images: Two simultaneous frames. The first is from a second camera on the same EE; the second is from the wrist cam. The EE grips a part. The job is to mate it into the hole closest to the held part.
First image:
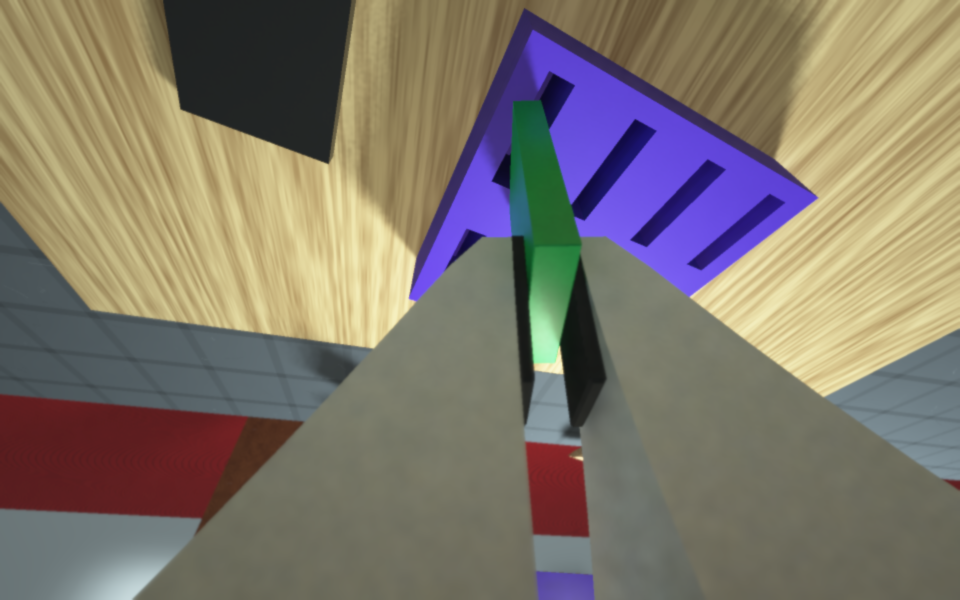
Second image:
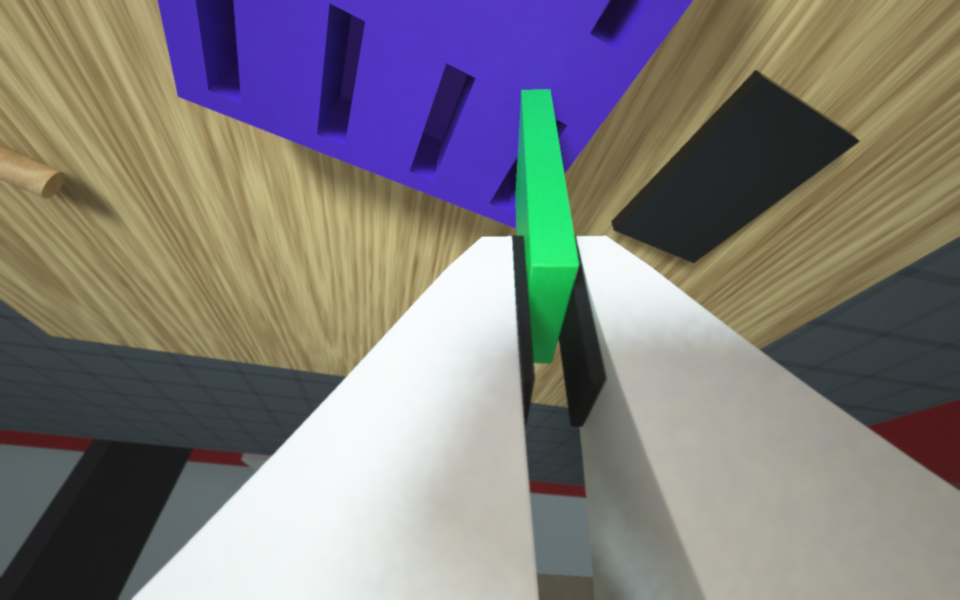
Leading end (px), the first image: (523, 159)
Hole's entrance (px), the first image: (529, 138)
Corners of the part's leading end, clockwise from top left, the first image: (512, 100), (540, 99), (531, 207), (509, 207)
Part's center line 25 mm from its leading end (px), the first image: (531, 213)
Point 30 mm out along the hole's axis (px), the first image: (541, 203)
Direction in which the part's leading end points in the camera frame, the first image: [0.01, -0.73, 0.68]
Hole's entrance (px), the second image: (524, 168)
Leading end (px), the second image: (530, 149)
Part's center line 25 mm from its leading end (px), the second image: (535, 211)
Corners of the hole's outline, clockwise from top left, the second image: (543, 112), (567, 125), (509, 211), (489, 203)
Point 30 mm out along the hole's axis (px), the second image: (528, 245)
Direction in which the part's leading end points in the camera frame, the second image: [0.04, -0.80, 0.60]
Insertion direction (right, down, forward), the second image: [0.05, -0.79, 0.61]
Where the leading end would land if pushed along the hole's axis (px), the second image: (530, 148)
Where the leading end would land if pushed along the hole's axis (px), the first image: (523, 159)

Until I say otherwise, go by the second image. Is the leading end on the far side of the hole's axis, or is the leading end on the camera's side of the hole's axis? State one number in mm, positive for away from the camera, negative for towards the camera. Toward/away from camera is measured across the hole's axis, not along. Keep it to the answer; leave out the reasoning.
-5.5

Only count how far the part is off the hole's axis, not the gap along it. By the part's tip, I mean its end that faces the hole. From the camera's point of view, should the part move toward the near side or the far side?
Toward the far side.

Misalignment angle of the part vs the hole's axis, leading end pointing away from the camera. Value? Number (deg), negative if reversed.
0

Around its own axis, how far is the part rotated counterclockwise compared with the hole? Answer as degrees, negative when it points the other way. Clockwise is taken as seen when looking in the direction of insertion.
26

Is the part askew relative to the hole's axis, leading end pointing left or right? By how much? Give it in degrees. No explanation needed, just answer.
0°

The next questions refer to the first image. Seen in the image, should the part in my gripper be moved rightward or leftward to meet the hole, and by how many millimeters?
Rightward, 2.5 mm

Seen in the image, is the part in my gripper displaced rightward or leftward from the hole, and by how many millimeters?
Leftward, 2.5 mm
